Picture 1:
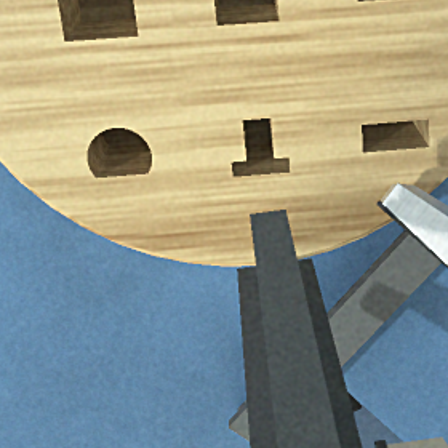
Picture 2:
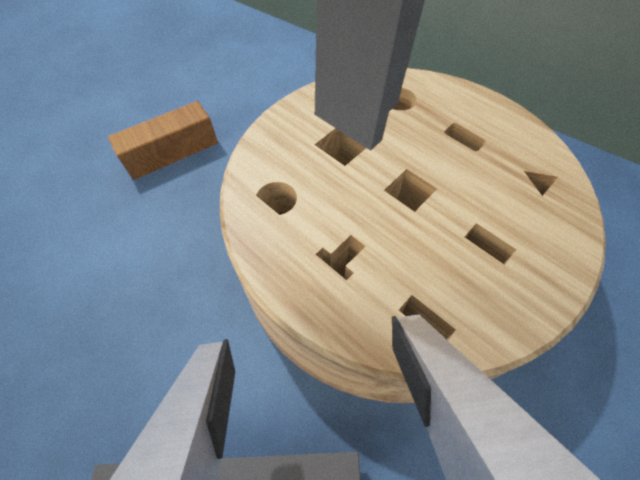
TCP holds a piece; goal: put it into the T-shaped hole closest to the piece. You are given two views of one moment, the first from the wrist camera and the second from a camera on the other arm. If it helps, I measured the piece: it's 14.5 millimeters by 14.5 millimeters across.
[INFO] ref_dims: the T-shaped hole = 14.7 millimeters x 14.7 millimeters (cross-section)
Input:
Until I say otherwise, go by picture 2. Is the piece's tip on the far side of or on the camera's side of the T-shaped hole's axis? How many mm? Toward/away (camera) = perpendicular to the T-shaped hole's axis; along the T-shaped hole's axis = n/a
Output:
camera's side, 1 mm
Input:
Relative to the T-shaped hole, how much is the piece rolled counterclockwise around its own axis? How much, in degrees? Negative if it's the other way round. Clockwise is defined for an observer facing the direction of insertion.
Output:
2
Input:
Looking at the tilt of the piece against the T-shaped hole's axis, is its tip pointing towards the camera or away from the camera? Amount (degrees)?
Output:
0 deg
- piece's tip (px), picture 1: (272, 246)
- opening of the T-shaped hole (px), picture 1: (259, 147)
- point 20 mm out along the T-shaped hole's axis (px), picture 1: (261, 172)
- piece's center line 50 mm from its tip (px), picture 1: (295, 379)
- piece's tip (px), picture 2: (363, 115)
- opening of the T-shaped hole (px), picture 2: (344, 253)
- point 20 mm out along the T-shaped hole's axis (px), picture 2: (348, 222)
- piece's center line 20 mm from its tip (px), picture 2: (380, 17)
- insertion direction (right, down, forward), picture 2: [0.00, 0.50, 0.87]
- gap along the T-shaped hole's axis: 62 mm
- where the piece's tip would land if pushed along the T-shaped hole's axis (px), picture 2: (346, 255)
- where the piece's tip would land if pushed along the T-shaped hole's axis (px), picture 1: (263, 148)
